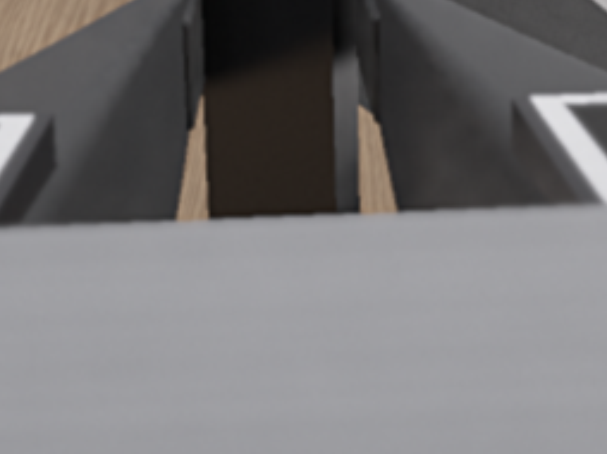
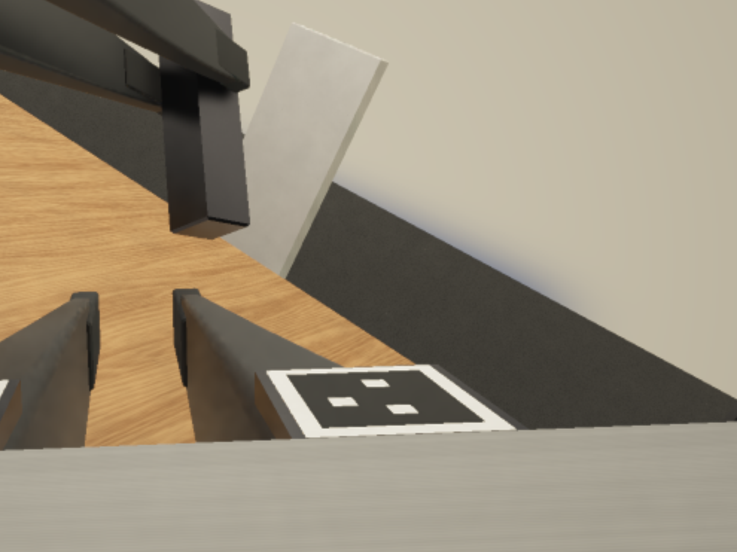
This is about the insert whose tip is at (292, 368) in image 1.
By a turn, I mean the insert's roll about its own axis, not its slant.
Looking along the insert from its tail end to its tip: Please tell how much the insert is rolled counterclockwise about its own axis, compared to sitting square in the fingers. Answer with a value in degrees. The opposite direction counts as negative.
-14

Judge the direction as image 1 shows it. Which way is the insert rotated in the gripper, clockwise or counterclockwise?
Clockwise

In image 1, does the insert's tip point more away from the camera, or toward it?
Away
